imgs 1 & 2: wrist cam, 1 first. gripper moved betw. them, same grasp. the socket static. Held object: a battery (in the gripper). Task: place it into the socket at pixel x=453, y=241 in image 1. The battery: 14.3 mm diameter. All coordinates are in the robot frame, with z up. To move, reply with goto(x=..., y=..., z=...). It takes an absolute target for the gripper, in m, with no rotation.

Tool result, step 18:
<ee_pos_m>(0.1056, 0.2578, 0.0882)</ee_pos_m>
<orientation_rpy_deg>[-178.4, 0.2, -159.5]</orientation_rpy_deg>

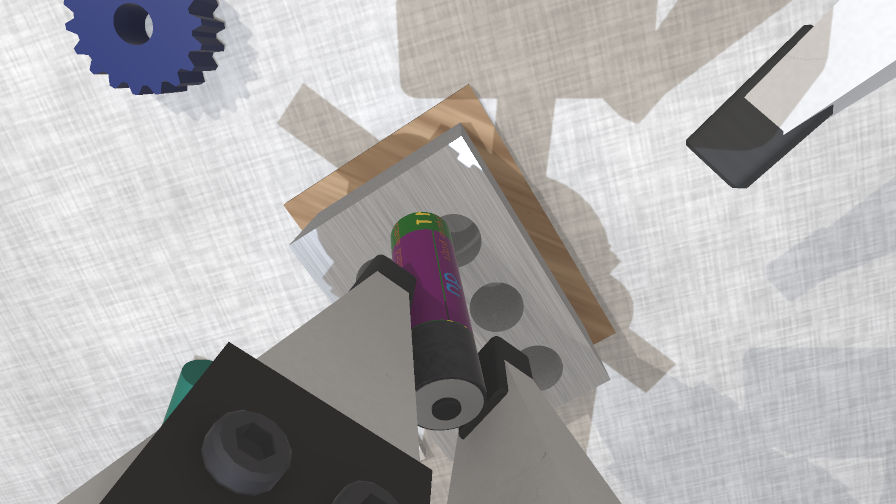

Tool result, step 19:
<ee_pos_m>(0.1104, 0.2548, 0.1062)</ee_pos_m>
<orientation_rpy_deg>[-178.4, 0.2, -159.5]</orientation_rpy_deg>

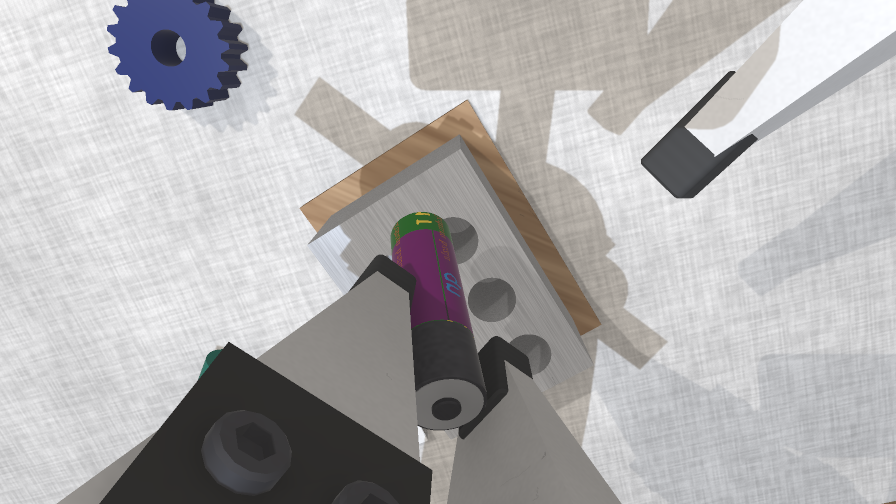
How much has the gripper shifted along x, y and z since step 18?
(0.0048, -0.0030, 0.0180)
